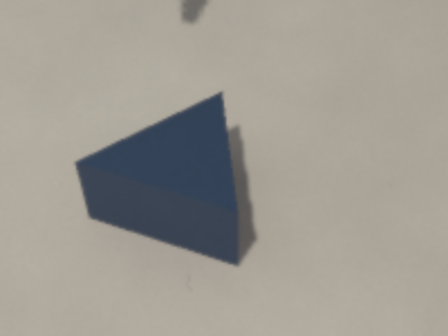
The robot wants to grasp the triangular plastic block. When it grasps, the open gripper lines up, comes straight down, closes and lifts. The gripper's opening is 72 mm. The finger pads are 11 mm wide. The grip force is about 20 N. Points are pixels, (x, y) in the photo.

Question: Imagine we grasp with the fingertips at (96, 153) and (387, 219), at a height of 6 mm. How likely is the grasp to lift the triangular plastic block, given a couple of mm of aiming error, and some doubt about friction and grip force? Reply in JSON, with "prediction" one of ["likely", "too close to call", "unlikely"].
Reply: {"prediction": "too close to call"}
